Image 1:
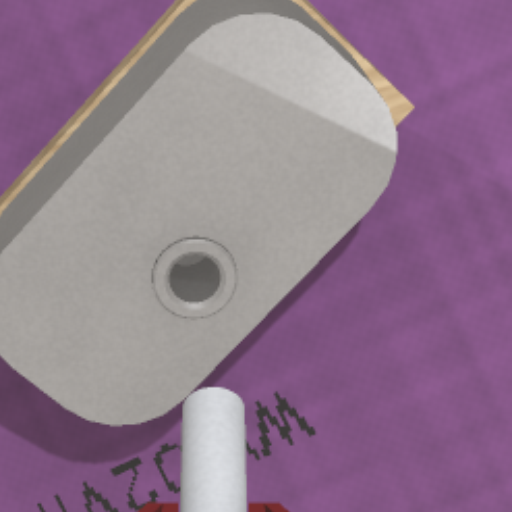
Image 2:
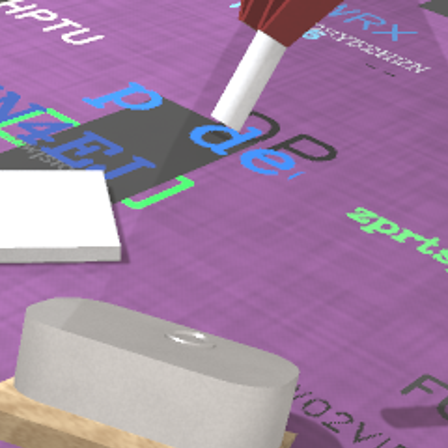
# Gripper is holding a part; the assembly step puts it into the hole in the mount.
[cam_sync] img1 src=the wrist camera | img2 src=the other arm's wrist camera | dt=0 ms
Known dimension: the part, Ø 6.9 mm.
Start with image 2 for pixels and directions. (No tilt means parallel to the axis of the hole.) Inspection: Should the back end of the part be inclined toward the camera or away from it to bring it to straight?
The back end should be inclined 2° toward the camera.
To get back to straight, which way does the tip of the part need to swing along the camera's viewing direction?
Away from the camera
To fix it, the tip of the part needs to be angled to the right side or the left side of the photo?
It needs to be angled to the right side.
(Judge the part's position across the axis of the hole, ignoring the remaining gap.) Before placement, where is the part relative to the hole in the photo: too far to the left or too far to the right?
It's too far to the left.
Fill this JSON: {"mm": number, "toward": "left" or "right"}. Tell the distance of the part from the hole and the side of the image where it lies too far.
{"mm": 3, "toward": "left"}
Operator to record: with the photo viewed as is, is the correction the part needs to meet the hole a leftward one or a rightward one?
Rightward
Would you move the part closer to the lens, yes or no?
No
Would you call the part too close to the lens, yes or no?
Yes
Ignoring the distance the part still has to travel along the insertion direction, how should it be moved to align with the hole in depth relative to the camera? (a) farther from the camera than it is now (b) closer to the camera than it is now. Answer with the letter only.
a
